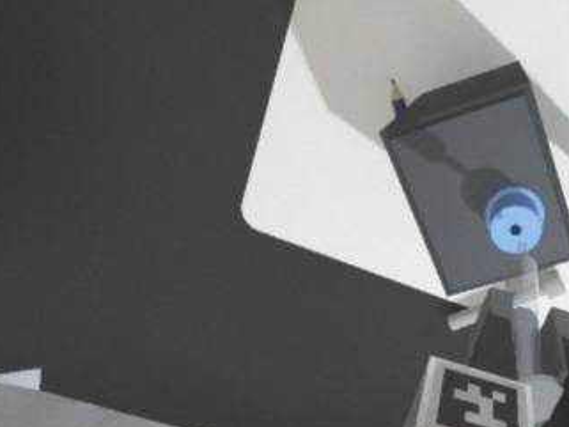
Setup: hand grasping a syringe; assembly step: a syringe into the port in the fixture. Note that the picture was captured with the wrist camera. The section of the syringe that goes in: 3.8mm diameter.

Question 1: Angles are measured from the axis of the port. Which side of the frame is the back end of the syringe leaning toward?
Left

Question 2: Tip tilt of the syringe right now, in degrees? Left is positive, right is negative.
-3°

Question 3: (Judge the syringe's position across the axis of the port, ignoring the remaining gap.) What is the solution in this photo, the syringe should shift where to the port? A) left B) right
A

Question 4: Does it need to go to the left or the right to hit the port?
left

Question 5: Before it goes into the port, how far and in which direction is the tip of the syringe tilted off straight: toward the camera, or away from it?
2° toward the camera

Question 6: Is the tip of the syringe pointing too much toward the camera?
Yes
